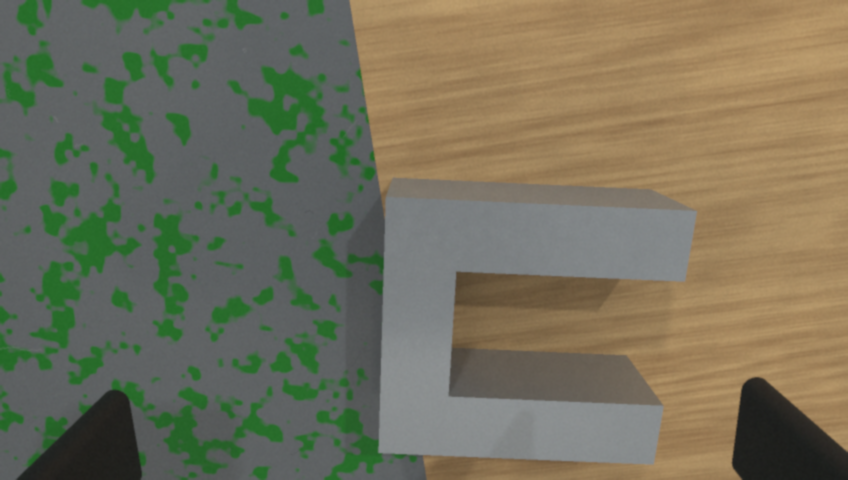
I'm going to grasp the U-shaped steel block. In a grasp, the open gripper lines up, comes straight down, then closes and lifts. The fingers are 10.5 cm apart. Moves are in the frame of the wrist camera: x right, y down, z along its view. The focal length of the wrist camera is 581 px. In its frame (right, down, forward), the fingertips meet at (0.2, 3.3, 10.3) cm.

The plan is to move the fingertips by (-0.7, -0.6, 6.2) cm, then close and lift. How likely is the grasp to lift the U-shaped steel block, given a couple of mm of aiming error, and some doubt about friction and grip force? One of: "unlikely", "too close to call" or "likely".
too close to call
